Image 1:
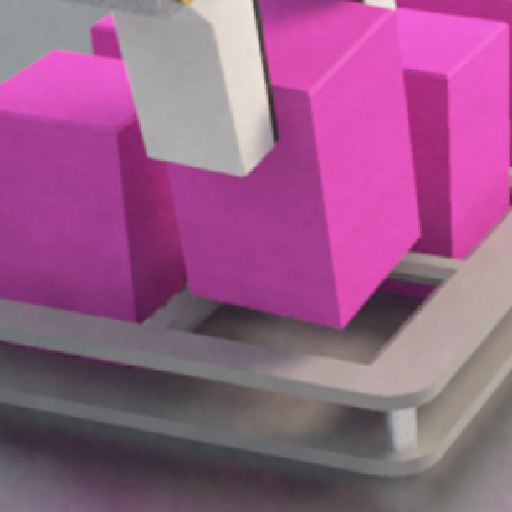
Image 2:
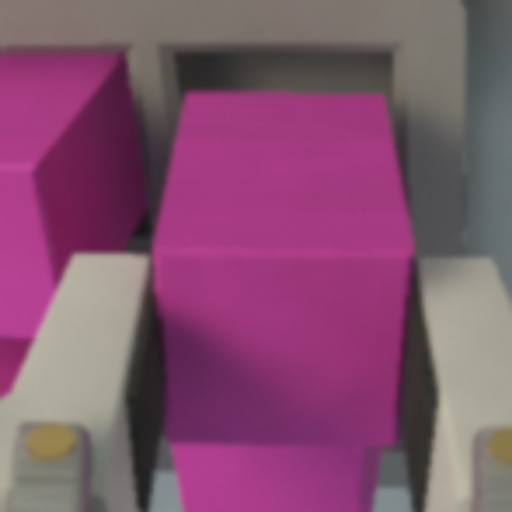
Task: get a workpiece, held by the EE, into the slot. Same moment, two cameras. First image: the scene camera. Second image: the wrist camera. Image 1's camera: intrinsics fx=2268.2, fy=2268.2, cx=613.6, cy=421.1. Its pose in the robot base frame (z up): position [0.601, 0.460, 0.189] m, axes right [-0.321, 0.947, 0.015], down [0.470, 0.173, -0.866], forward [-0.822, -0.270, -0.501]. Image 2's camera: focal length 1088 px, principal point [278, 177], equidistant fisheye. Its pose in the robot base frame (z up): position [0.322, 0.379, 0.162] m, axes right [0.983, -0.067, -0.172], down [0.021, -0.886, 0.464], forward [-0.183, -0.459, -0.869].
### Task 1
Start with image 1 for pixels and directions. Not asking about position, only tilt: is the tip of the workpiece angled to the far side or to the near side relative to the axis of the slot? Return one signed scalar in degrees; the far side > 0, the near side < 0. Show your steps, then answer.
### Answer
If it were straight, the workpiece would be seen about 64° from end-on
It's seen about 56° from end-on
Its rear end leans 64 - 56 = 8° to the near side, so its tip points to the far side
Final answer: 8

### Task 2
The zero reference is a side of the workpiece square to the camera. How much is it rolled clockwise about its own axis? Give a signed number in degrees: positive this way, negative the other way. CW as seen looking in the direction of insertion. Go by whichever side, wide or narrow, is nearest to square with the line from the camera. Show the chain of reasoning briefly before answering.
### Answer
Across its tip, its midline runs from [238, 252] to [379, 283]
Square to the camera, that would run from [227, 278] to [387, 256]
So it's rolled about 34° clockwise
Final answer: 34

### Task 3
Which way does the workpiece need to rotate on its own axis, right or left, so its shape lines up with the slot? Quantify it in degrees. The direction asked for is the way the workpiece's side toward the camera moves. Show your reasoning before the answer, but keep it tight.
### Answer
Across its tip, its midline runs from [238, 252] to [379, 283]
Matched to the slot, that would run from [235, 255] to [381, 280]
So it's rolled about 4° left
Final answer: 4° right

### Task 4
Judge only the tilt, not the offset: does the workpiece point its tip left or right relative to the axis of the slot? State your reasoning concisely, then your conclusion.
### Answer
Tip at [307, 267]
30 mm back along its center line: [284, 113]
If it were straight, that would be at [298, 99]
The difference has a component of 13.8 px left
At about 6.31 px/mm, that's 13.8 / 6.31 = 2.2 mm
Its rear end leans asin(2.2 / 30) = 4° that way, so its tip points right
Final answer: Right
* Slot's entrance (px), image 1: [315, 298]
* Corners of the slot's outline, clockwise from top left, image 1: [180, 324], [270, 243], [443, 272], [364, 358]
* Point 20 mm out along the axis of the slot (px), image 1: [309, 189]
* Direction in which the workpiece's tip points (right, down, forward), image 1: [0.04, 0.78, 0.63]
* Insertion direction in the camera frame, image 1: [-0.02, 0.87, 0.50]
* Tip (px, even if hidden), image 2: [284, 178]
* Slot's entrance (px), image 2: [287, 156]
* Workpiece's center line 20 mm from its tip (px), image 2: [283, 248]
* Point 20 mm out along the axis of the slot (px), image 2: [262, 221]
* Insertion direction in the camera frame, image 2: [0.17, -0.46, 0.87]
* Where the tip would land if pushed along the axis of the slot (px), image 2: [290, 161]
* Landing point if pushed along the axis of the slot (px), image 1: [309, 298]

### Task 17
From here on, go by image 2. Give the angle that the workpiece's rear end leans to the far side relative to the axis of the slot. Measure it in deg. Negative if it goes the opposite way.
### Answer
-4
